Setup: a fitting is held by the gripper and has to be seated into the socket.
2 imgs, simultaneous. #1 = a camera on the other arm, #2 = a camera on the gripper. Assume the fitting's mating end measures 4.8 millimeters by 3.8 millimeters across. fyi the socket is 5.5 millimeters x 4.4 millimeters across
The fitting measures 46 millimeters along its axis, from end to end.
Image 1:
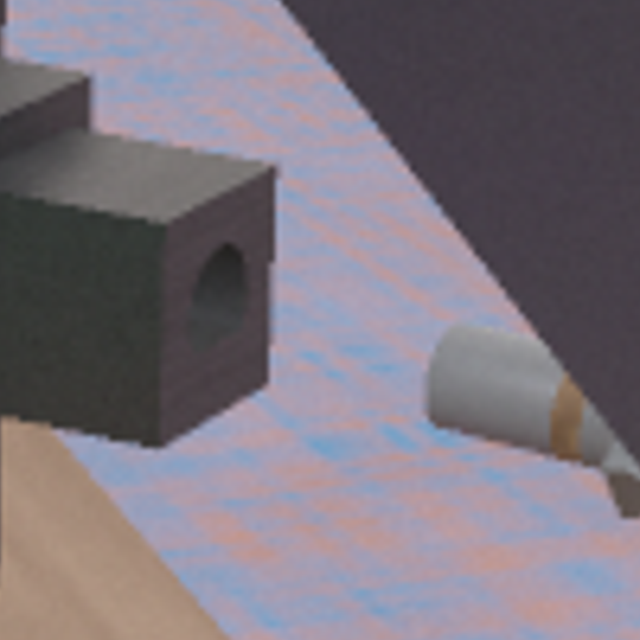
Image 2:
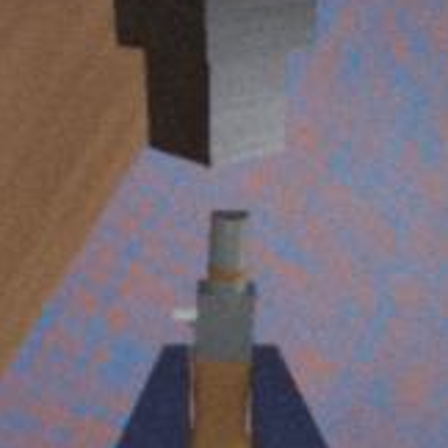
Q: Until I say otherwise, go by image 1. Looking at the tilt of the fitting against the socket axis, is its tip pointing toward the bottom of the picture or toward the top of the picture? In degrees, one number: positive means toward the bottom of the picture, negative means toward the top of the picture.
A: -3
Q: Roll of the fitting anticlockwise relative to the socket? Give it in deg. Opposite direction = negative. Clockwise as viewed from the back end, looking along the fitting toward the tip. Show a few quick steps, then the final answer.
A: Across its tip, its midline runs from (426,418) to (470,329)
Matched to the socket, that would run from (423,388) to (473,359)
So it's rolled about 41° anticlockwise
Answer: 41
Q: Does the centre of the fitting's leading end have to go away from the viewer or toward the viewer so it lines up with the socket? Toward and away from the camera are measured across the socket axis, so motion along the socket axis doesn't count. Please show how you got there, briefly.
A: Image 1: tip at (448,374), socket at (218,306)
Image 2: tip at (230,213), socket at (216,148)
Let g be the gap along the axis, d the offset away from image 1's camera, and s the offset downward in image 1
s ≈ 1.0 mm
In image 1 it looks 10.6 mm out along the axis: 0.9 g + 0.44 d = 10.6
In image 2 it looks 7.6 mm out along the axis: 0.96 g - 0.23 d - 0.13 s = 7.6
Solving: g = 9.3 mm, d = 5.1 mm
Answer: toward
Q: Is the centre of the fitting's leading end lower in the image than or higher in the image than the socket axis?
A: lower
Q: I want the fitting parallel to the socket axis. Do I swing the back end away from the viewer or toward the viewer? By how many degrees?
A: 1° away
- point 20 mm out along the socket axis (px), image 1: (636,388)
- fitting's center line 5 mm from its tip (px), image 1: (549,399)
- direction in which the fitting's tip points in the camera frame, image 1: [-0.85, -0.29, 0.45]
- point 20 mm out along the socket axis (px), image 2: (217,315)
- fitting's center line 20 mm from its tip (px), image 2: (222,360)
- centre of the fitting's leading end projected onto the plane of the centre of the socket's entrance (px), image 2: (230,136)
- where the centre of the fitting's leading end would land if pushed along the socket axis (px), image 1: (264,337)
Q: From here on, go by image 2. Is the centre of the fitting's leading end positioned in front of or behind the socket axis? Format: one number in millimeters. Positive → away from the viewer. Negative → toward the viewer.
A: 5.0
